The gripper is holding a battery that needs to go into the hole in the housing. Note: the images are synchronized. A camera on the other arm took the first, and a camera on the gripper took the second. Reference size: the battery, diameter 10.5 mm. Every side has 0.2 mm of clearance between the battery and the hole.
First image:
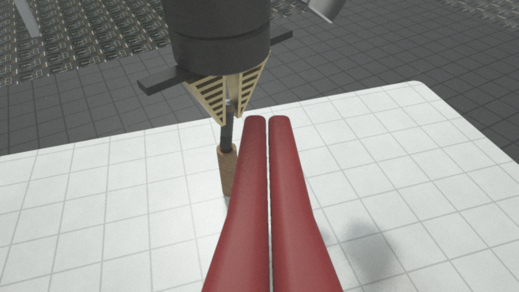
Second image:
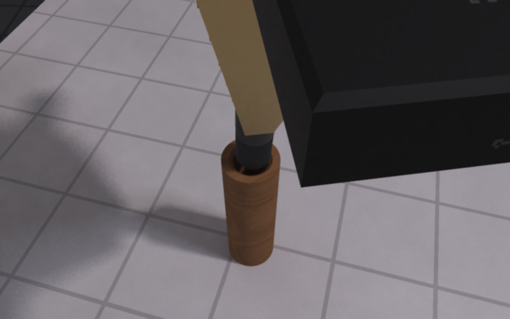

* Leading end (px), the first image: x=225, y=146
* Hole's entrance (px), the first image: x=226, y=148
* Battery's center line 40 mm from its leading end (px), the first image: x=228, y=106
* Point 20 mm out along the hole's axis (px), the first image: x=224, y=130
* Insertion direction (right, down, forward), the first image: [0.02, 0.74, 0.67]
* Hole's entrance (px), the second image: x=250, y=158
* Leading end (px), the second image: x=253, y=154
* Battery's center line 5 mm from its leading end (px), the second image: x=253, y=145
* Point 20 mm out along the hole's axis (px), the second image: x=250, y=111
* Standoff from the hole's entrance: 2.0 mm
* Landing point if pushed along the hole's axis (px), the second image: x=253, y=158
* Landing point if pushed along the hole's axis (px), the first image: x=225, y=148
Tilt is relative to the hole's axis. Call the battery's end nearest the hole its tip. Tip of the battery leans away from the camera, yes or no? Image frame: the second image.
Yes
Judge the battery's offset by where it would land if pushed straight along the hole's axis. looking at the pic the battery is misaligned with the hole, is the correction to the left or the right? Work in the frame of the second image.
to the left
